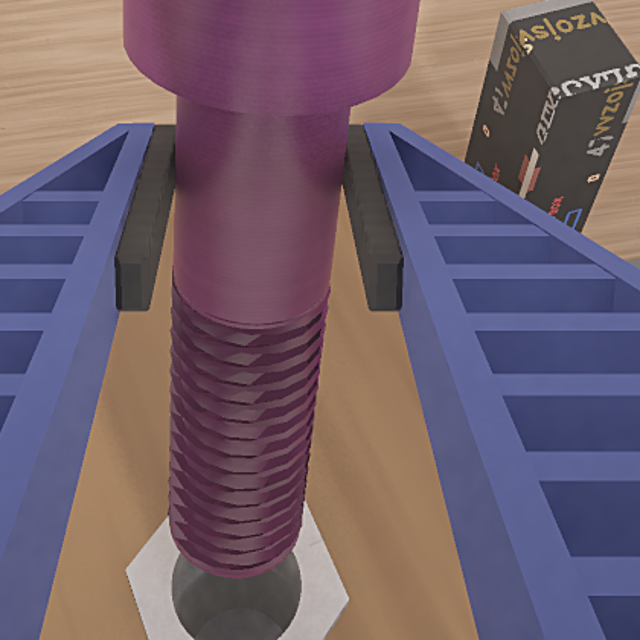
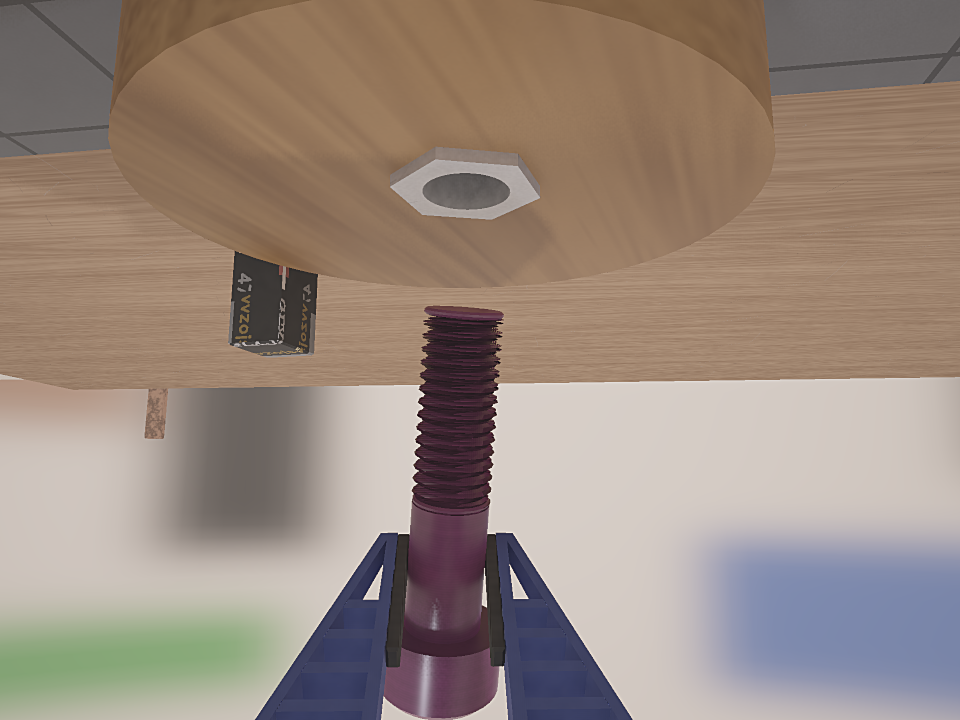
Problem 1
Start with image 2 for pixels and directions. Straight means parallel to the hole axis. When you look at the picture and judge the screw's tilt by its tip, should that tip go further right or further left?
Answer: The tip should go further left.

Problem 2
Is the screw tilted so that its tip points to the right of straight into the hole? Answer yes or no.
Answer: yes

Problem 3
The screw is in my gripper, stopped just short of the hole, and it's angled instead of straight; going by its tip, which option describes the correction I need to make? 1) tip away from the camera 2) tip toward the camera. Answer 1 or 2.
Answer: 1

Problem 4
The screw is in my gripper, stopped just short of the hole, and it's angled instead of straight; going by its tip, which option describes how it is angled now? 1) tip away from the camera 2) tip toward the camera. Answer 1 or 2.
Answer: 2

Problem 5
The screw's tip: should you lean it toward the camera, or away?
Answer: away
